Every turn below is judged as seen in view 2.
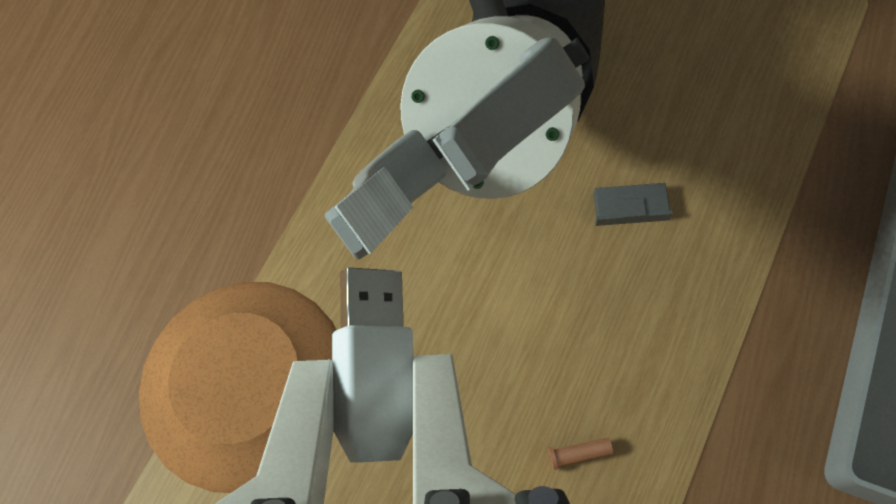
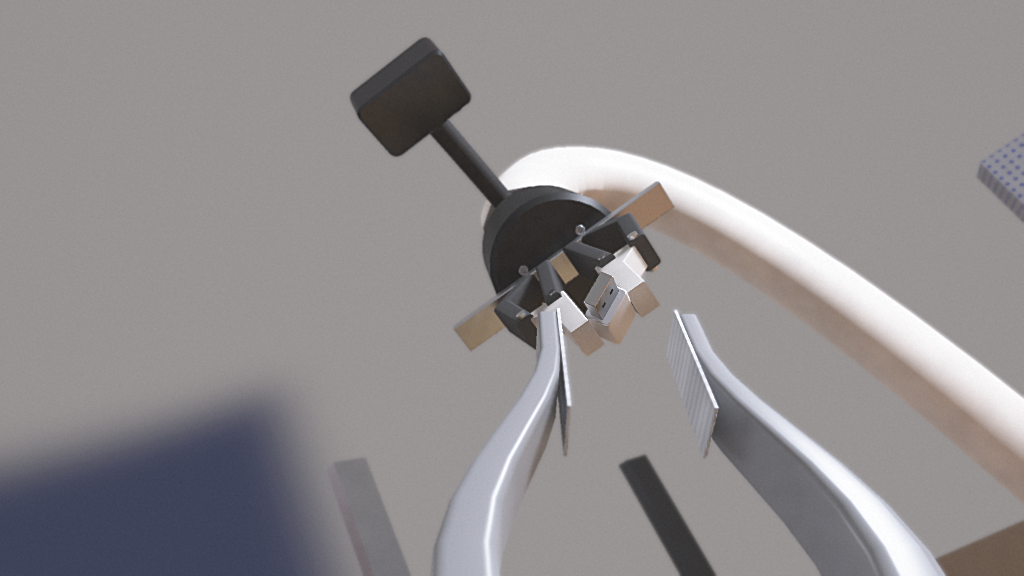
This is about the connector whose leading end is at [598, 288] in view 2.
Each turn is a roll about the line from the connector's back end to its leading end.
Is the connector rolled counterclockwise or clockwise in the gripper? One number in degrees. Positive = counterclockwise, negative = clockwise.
+27
